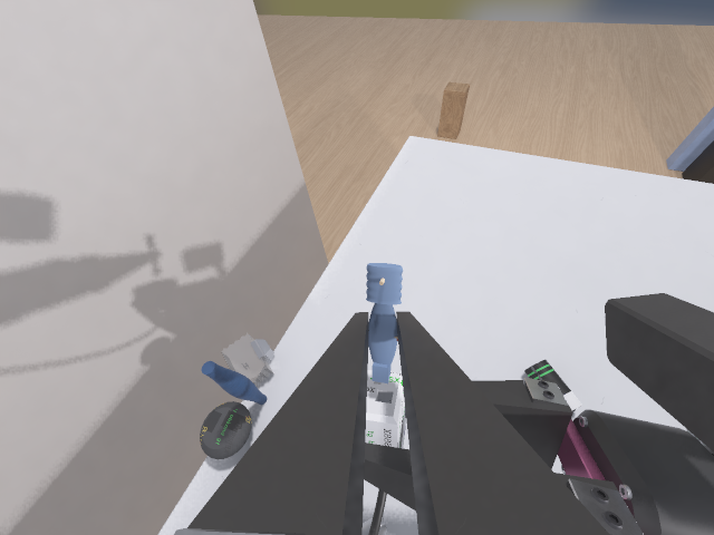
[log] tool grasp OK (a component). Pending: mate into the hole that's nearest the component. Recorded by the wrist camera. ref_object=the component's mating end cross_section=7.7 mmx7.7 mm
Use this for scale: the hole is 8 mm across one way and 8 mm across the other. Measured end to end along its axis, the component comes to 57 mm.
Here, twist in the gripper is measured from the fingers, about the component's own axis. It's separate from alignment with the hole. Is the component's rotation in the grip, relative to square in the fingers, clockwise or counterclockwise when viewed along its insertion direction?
Clockwise
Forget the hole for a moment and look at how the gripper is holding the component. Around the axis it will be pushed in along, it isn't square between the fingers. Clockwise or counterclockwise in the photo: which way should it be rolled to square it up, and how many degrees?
counterclockwise, 11 degrees
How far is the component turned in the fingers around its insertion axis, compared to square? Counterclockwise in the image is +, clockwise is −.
-11°
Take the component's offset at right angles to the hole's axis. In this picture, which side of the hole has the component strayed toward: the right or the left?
It has strayed toward the left.
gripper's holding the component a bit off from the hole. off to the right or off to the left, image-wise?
to the left
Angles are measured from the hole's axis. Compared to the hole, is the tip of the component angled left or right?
Left.
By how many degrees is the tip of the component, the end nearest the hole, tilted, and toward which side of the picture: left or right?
3° to the left
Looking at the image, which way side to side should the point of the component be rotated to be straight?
Right
